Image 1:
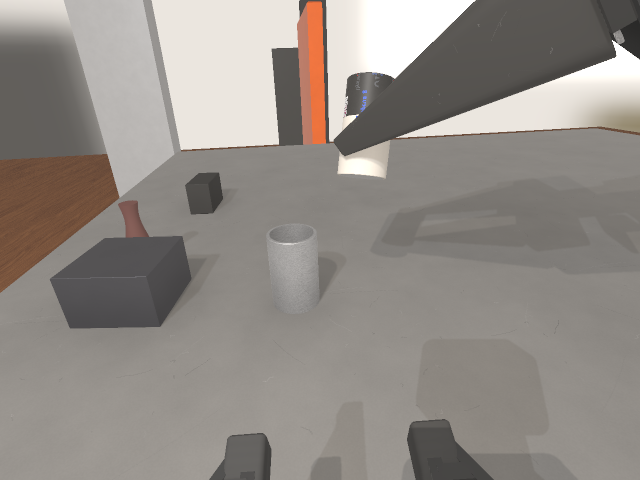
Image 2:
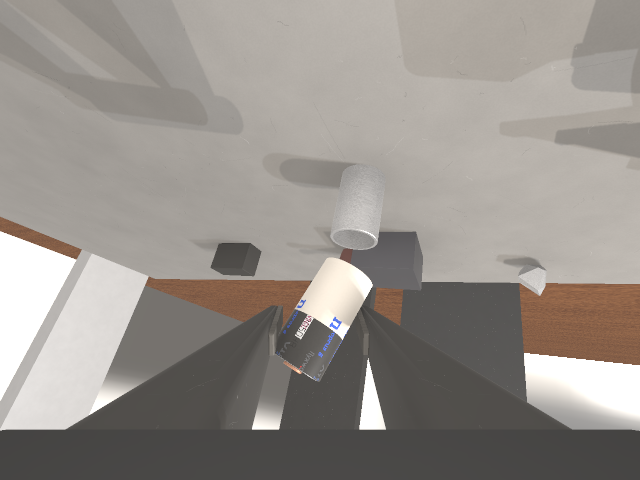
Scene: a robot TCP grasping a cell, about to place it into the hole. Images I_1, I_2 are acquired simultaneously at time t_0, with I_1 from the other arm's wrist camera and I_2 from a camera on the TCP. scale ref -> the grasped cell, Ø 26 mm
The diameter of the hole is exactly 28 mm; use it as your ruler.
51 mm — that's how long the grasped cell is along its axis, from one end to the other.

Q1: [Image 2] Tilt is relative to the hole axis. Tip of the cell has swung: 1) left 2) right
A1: 2

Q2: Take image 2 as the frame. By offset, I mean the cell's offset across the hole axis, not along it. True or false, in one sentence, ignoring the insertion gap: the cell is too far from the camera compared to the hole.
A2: False, it is not too far from the camera.

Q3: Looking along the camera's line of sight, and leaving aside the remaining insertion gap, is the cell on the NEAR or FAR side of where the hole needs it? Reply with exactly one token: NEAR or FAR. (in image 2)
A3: NEAR

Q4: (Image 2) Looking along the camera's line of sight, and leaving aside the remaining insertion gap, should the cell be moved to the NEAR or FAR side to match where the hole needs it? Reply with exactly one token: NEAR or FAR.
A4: FAR
